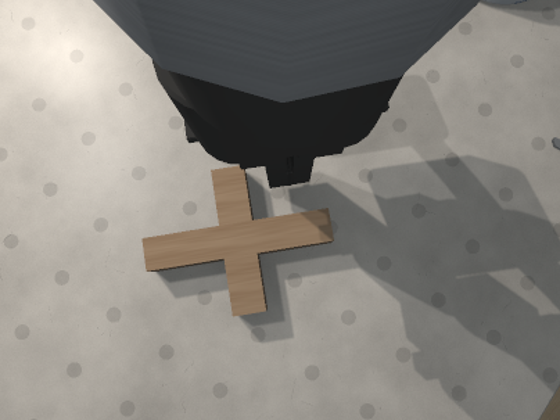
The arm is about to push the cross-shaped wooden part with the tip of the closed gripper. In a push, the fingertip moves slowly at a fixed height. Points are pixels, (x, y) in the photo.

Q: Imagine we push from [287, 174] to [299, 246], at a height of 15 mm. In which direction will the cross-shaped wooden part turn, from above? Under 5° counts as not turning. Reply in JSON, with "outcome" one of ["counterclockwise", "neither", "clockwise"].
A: {"outcome": "clockwise"}
